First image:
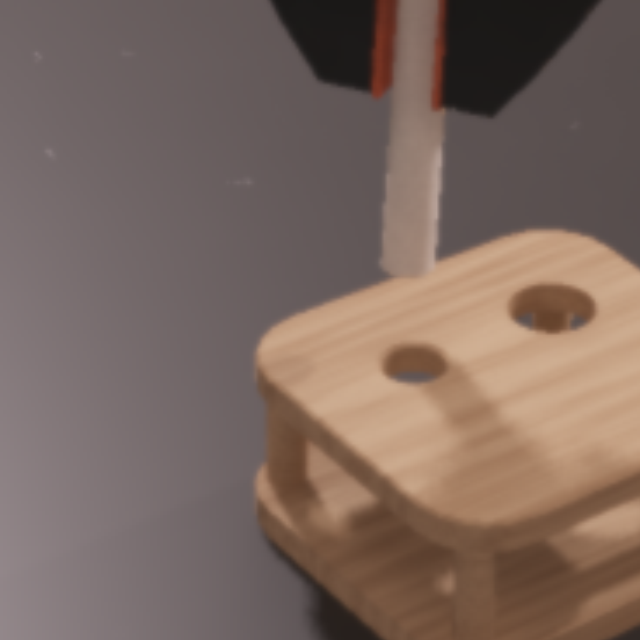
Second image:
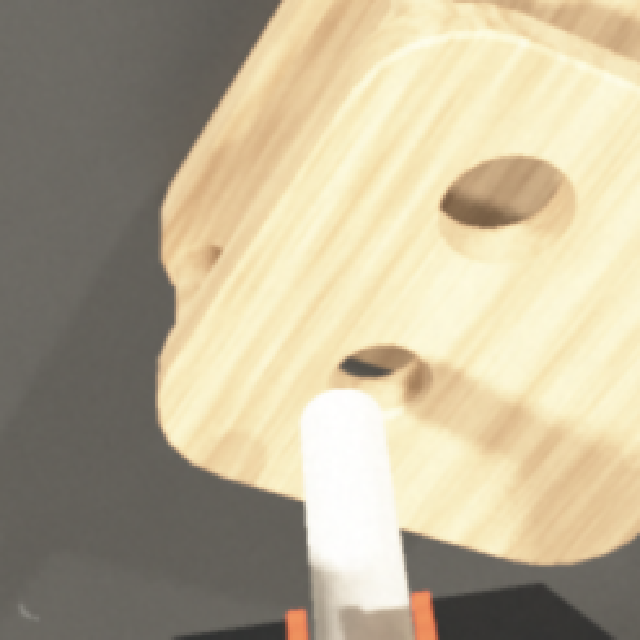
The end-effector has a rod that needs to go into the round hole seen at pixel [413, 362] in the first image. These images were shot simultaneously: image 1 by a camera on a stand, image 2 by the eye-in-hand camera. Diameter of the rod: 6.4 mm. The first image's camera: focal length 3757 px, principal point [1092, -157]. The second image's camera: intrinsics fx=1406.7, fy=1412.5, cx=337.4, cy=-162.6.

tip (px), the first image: [407, 268]
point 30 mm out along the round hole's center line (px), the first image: [419, 152]
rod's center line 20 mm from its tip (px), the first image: [417, 119]
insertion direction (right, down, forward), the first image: [-0.10, 0.89, 0.44]
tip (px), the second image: [341, 419]
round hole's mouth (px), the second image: [380, 383]
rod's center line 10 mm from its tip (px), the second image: [352, 522]
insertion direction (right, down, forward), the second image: [-0.10, -0.46, 0.89]
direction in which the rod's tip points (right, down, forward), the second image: [-0.08, -0.35, 0.93]
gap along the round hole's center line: 8.8 mm
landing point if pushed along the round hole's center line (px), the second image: [331, 332]
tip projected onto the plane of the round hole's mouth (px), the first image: [406, 327]
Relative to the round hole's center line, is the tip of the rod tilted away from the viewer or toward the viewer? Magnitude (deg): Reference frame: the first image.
toward, 6 deg
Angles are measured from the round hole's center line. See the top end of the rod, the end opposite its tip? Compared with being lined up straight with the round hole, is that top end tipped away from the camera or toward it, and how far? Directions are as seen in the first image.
Away from the camera, 6 degrees.
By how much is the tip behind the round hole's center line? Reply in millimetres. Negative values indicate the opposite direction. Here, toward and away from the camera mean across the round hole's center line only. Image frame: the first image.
7.6
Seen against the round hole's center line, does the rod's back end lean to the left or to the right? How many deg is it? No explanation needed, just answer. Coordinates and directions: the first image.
right, 2 deg
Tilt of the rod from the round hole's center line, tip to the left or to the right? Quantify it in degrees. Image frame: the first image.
left, 2 deg
